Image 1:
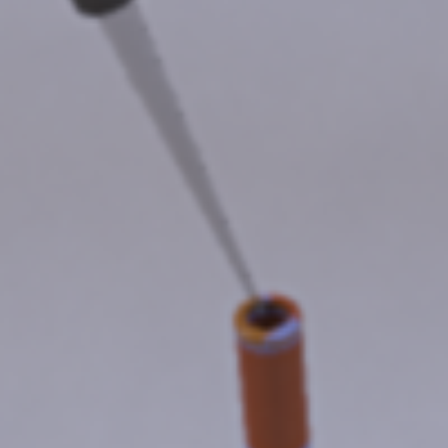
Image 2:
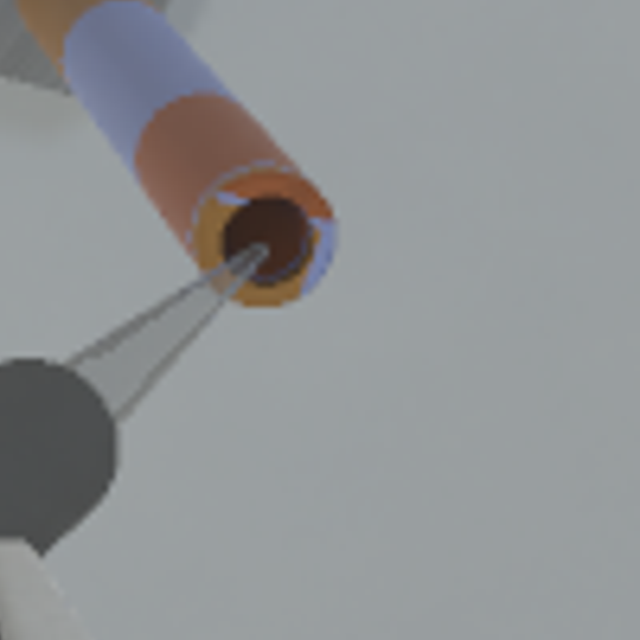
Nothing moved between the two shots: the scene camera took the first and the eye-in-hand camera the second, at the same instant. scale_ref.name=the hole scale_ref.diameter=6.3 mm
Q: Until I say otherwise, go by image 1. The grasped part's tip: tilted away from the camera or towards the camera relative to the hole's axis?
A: towards
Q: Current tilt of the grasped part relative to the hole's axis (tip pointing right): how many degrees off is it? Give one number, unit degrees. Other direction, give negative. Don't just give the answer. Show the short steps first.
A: Tip at [261, 313]
30 mm back along its center line: [171, 126]
If it were straight, that would be at [247, 147]
The difference has a component of 74.4 px left
At about 7.65 px/mm, that's 74.4 / 7.65 = 9.7 mm
Its back end leans asin(9.7 / 30) = 19° that way, so its tip points right
=> 19
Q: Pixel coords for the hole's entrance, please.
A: [267, 315]
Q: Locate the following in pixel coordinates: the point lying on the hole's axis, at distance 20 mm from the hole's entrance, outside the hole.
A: [258, 205]
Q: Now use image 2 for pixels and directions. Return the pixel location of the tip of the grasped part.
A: [259, 251]
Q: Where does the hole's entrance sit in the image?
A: [267, 241]
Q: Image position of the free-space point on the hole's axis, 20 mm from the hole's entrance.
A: [334, 325]
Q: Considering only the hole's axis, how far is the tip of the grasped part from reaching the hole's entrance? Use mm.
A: 0.4 mm
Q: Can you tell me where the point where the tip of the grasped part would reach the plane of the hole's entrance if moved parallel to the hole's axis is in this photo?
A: [258, 249]
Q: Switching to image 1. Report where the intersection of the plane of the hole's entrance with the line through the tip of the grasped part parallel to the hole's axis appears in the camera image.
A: [261, 315]
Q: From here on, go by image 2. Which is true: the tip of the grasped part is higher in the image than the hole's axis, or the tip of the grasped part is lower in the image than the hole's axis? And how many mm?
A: 0.5 mm lower
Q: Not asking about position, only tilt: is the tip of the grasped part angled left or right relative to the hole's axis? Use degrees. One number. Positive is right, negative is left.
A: 26
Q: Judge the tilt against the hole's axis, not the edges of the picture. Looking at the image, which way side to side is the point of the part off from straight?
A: Right
